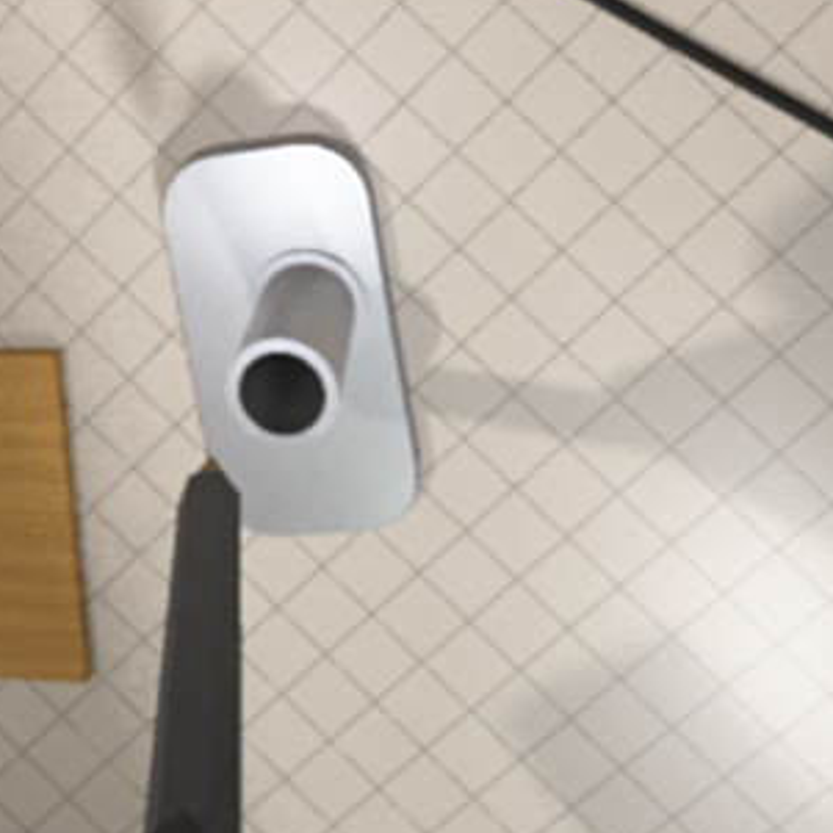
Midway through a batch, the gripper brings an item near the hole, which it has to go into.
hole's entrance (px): (281, 393)
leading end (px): (211, 459)
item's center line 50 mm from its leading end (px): (202, 638)
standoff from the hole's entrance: 6 mm
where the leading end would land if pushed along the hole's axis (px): (218, 442)
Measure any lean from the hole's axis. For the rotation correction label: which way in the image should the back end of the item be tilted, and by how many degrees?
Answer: Left, 8°
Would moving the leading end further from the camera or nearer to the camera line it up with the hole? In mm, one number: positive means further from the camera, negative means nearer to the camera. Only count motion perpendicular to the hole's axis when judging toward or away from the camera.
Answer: -12
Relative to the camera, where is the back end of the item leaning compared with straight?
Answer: Toward the camera
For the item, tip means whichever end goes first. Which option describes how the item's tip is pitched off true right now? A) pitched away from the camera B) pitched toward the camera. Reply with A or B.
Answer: A
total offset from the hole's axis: 14 mm
